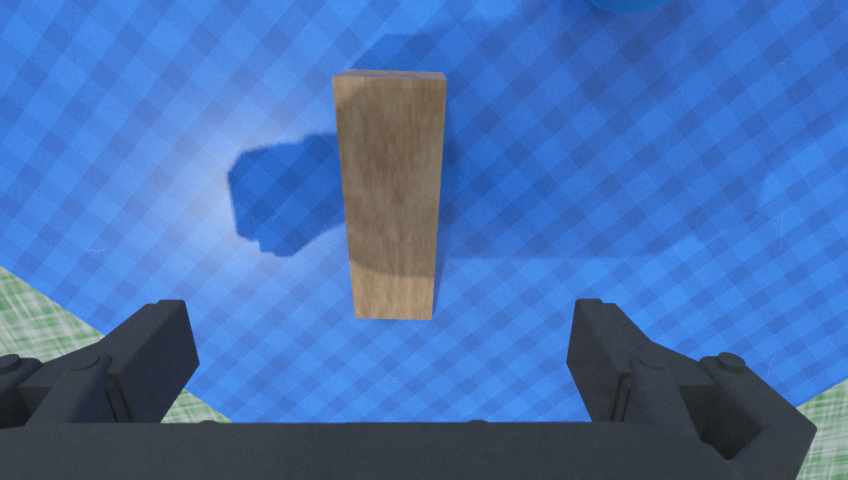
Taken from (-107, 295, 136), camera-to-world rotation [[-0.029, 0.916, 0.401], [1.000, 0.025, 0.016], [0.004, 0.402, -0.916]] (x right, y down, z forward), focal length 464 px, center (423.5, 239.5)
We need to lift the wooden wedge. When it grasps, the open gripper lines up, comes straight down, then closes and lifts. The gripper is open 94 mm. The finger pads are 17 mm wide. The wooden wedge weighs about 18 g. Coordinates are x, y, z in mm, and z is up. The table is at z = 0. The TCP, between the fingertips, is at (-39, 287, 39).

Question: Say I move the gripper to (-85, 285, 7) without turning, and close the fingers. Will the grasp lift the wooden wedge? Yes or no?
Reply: Yes

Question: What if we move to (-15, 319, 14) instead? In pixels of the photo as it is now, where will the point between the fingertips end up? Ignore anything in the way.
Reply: (486, 352)

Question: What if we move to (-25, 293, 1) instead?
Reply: (409, 301)

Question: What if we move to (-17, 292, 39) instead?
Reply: (402, 400)
